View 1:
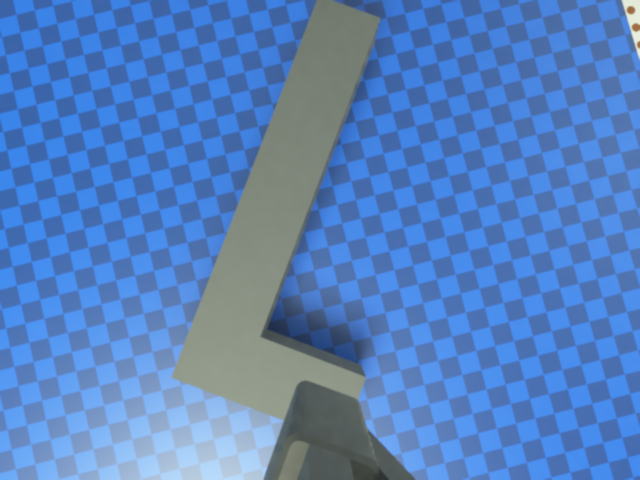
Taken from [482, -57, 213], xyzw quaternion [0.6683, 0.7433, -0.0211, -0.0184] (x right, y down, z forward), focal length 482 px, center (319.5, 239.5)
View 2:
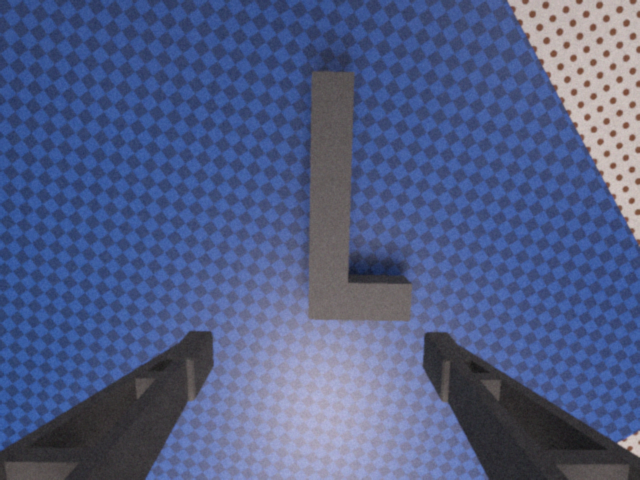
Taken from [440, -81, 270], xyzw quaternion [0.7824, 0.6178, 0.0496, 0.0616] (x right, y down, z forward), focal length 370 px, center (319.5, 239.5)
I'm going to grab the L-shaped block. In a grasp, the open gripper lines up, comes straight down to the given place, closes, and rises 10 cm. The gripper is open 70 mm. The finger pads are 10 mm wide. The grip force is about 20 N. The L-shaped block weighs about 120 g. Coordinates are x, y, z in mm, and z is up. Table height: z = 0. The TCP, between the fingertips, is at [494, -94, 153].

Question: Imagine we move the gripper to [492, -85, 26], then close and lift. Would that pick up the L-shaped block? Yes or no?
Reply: No

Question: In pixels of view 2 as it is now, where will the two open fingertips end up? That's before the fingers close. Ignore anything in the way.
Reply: [279, 257] and [383, 258]

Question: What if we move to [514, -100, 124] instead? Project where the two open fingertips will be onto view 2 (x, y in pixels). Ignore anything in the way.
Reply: [232, 364] and [399, 365]

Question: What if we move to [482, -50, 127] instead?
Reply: [330, 266] and [508, 267]

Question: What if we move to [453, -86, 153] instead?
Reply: [201, 224] and [422, 225]

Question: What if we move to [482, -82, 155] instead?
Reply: [238, 308] and [454, 309]

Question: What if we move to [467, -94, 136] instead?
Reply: [207, 261] and [396, 262]

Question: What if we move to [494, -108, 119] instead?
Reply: [205, 320] and [368, 321]

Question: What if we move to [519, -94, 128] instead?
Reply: [247, 376] and [417, 377]

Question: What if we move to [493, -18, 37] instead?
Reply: [379, 240] and [489, 240]
